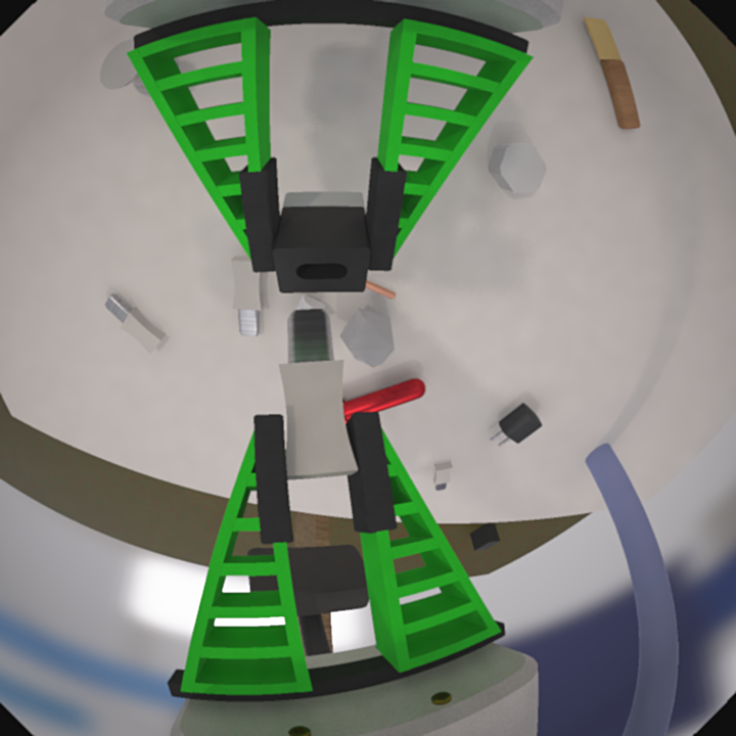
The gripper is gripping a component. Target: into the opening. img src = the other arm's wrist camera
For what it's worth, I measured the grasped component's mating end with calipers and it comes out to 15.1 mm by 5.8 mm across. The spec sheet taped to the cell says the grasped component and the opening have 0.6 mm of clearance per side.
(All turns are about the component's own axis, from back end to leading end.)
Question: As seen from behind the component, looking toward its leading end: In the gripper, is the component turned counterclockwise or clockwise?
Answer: counterclockwise
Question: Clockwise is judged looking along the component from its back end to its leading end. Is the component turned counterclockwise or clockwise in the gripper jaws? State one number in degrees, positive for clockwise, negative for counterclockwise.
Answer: -8.7
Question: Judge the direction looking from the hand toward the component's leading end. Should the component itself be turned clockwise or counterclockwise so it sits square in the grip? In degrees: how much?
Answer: 8.7° clockwise
